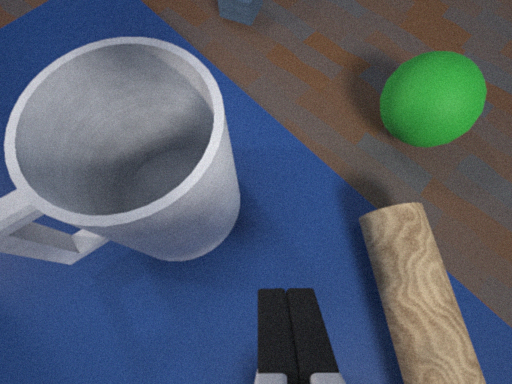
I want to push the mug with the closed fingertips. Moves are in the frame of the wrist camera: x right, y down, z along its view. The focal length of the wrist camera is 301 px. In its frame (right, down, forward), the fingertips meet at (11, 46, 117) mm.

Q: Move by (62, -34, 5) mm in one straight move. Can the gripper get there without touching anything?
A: Yes.
